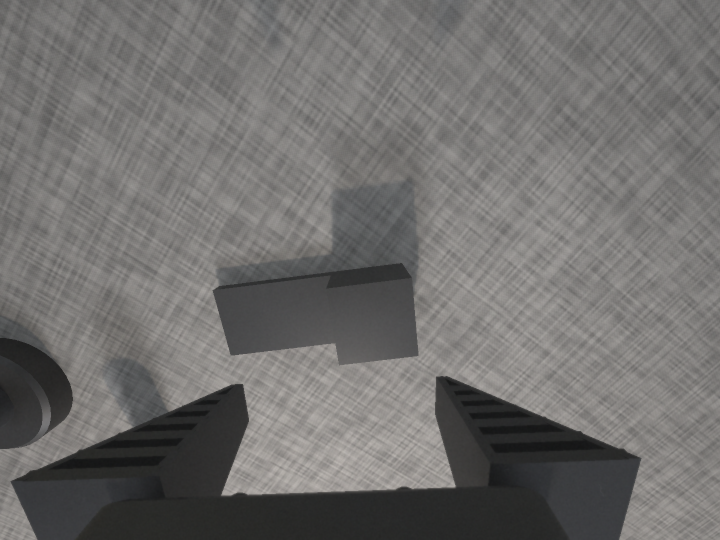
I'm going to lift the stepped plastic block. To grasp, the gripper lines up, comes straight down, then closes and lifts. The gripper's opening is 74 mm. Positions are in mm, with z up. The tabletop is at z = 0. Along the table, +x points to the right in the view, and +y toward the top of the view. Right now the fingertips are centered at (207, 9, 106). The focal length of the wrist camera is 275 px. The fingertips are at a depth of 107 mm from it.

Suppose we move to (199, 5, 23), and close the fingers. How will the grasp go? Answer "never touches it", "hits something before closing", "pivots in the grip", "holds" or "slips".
hits something before closing

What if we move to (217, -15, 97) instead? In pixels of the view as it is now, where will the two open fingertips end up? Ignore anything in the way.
(281, 432) and (446, 426)

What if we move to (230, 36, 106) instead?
(301, 339) and (502, 331)

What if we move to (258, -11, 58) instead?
(369, 371) and (497, 366)

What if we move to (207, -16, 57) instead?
(283, 378) and (409, 374)
